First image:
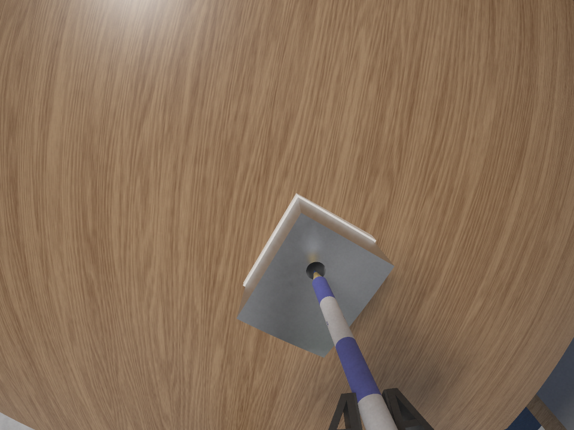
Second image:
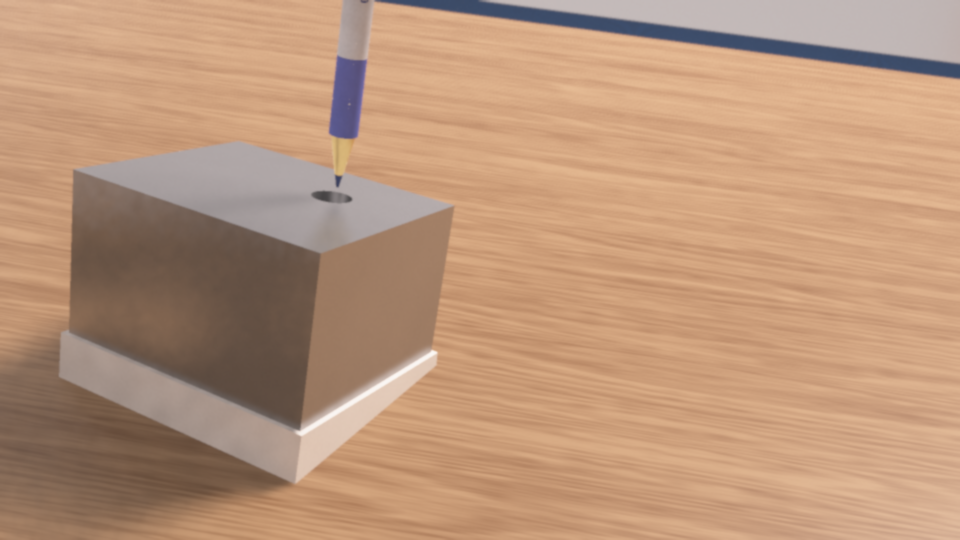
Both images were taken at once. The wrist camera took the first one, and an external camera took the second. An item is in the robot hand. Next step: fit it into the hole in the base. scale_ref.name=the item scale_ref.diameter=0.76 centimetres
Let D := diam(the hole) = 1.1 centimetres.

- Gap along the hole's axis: 2.6 mm
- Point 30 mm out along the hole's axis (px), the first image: (321, 297)
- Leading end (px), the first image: (314, 271)
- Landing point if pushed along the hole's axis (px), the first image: (314, 269)
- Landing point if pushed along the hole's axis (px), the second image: (336, 196)
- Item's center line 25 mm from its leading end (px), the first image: (323, 292)
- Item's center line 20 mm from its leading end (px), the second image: (345, 114)
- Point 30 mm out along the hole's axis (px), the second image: (345, 84)
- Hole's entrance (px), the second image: (331, 196)

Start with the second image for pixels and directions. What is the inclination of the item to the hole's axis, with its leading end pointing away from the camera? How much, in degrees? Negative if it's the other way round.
5

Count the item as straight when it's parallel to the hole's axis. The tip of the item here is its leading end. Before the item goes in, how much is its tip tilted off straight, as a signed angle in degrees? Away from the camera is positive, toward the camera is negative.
+5°

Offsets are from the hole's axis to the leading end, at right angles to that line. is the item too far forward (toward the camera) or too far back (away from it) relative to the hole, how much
too far back, 1.1 mm
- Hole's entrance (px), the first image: (316, 270)
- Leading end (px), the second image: (337, 186)

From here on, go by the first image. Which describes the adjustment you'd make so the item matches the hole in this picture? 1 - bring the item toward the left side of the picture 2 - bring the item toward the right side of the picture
2

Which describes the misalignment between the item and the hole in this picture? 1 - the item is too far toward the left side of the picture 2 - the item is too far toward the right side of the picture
1
